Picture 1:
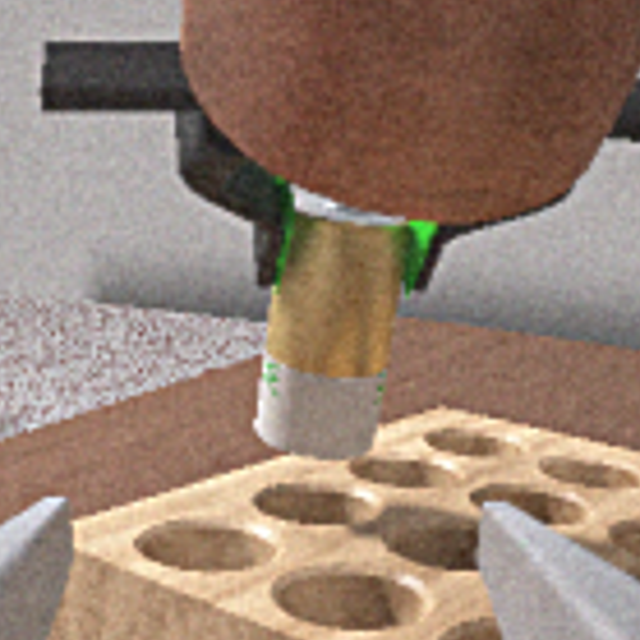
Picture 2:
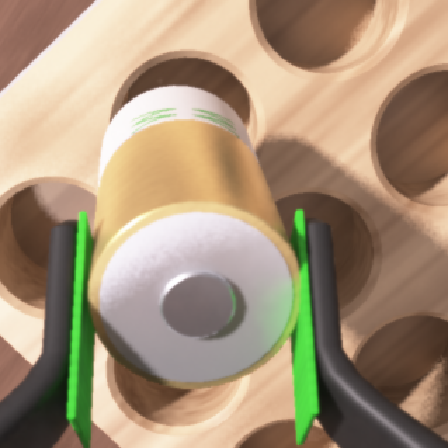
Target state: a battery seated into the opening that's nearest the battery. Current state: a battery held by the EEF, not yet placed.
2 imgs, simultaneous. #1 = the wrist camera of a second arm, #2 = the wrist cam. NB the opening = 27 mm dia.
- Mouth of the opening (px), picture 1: [318, 502]
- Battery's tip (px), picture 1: [315, 434]
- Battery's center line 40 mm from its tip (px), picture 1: [341, 256]
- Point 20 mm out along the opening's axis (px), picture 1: [322, 415]
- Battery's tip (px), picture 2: [176, 158]
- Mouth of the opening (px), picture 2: [187, 129]
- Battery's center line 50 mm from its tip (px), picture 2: [197, 301]
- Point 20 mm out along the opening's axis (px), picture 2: [187, 147]
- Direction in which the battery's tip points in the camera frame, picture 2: [-0.10, -0.42, 0.90]
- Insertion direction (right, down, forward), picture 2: [-0.04, -0.27, 0.96]
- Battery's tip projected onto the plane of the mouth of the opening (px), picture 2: [178, 142]
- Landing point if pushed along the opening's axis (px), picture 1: [311, 506]

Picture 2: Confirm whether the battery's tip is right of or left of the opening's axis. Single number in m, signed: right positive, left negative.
-0.0019

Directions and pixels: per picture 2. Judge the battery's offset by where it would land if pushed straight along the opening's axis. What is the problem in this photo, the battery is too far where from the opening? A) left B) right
A

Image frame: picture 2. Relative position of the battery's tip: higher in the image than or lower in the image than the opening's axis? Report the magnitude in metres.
Lower, 0.0025 m

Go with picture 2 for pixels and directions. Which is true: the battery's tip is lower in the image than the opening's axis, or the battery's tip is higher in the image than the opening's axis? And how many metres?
Lower, 0.0025 m

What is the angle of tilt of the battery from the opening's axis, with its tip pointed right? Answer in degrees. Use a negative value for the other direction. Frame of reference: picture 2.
-3

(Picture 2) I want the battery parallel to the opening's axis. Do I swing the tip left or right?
Right

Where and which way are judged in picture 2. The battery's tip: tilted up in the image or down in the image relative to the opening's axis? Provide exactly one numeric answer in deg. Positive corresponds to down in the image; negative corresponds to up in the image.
-9

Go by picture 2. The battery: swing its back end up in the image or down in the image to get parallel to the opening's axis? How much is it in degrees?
Up, 9°

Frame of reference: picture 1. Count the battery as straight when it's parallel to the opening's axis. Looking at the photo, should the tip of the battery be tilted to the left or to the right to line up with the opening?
To the right.

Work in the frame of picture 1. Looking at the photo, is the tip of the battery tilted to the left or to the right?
To the left.

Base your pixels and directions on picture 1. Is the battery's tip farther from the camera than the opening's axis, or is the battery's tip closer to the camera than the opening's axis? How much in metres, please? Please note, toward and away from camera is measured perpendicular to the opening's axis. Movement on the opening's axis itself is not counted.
Closer, 0.0028 m
